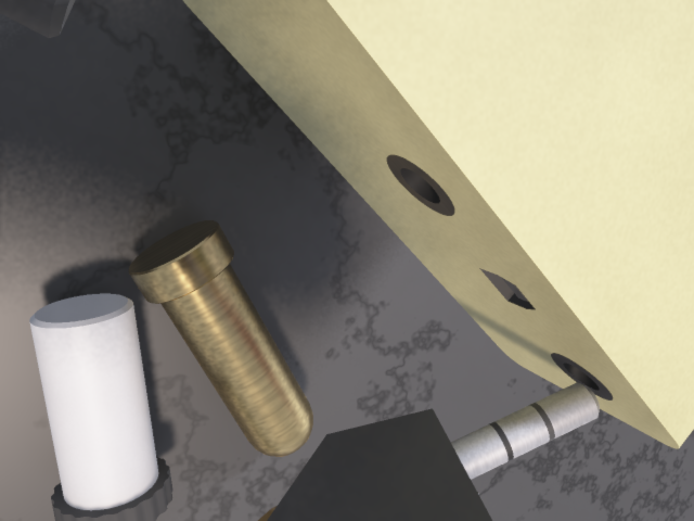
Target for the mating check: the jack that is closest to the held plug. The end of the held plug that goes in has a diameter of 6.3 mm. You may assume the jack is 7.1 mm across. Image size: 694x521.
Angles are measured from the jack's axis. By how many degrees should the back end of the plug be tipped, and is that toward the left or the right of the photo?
23°, toward the right.

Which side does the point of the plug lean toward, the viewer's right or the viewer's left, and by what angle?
The viewer's right, 23°

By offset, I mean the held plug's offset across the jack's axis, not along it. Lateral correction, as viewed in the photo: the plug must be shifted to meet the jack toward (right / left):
Left

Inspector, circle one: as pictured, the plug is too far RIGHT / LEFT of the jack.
Right

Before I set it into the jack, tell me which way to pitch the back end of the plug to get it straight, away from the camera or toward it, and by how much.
Away from the camera by 12°

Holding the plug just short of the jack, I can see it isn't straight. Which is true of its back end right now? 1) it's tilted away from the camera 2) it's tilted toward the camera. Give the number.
2

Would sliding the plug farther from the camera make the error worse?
No

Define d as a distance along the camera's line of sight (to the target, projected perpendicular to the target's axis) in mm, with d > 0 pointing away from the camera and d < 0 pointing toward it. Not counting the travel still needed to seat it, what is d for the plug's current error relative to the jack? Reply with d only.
-3
